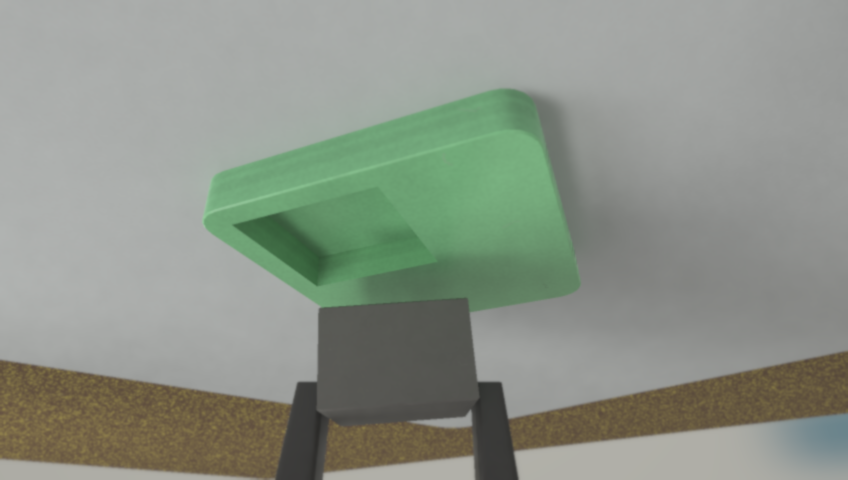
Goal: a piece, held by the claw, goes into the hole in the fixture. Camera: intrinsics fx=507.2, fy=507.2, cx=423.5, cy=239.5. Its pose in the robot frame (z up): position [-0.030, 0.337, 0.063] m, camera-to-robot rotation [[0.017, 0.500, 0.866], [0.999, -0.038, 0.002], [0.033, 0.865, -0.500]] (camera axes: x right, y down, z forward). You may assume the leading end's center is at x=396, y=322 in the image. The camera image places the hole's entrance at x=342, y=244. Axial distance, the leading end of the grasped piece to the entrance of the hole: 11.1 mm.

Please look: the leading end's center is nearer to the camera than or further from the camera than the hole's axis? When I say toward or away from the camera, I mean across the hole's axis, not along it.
Further
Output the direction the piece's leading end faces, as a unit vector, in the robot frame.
[-0.09, -0.04, -1.00]
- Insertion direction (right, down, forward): [-0.03, -0.87, 0.50]
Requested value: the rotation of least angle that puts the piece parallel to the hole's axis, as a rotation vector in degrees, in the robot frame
[2, -5, 0]
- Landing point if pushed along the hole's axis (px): x=396, y=279
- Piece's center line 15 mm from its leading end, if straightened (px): x=397, y=387
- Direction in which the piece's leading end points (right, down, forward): [-0.07, -0.90, 0.42]
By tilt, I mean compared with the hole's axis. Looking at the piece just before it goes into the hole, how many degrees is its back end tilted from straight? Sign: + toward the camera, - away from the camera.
-4.7°
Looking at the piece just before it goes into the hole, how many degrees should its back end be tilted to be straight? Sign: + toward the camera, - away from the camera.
+4.7°
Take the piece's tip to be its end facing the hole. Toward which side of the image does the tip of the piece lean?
Left
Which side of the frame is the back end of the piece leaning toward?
Right
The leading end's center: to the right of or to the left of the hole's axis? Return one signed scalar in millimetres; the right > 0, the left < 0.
12
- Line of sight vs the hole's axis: 60.6°
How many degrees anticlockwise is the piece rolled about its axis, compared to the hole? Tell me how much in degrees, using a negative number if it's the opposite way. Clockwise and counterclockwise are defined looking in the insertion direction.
-21.1
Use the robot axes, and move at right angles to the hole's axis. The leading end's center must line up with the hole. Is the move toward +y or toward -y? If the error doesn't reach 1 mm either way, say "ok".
-y
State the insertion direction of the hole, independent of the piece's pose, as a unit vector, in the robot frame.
[0.00, 0.00, -1.00]
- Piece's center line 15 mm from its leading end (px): x=400, y=388
